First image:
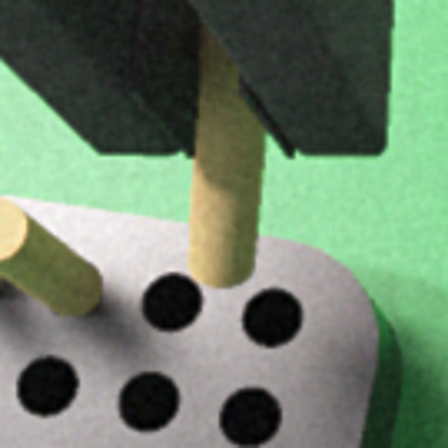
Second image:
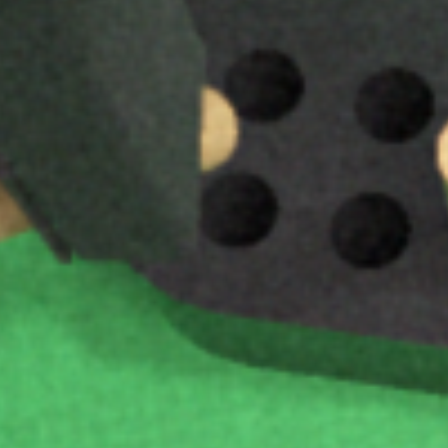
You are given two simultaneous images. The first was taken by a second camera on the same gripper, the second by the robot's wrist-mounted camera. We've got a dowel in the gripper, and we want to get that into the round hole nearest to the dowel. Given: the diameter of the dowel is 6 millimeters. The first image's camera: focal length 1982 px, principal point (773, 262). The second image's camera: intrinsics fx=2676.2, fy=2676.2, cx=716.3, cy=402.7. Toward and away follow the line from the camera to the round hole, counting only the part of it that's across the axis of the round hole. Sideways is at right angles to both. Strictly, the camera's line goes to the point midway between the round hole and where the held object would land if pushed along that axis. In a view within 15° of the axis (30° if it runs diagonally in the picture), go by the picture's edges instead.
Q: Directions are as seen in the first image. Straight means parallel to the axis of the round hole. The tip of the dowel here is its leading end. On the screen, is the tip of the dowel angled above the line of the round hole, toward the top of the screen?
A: No

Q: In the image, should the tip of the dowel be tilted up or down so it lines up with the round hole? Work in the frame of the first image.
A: up

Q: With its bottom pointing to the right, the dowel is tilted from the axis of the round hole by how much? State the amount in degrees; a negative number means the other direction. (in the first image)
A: -14

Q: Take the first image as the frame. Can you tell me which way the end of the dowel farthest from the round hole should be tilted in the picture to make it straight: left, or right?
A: Left
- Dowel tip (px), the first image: (221, 263)
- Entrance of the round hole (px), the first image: (272, 317)
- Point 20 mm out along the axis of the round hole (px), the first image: (221, 267)
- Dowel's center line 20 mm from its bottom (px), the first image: (233, 105)
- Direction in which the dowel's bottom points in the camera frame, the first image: [-0.25, 0.66, 0.71]
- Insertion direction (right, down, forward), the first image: [-0.01, 0.25, 0.97]
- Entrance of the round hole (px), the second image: (237, 210)
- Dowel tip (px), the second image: (196, 128)
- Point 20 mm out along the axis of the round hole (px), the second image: (191, 116)
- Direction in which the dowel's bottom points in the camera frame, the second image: [0.23, -0.22, 0.95]
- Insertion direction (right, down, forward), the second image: [-0.01, 0.25, 0.97]
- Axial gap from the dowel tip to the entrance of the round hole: 19.1 mm
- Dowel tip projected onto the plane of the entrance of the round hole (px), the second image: (240, 217)
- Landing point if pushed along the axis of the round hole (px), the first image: (270, 312)
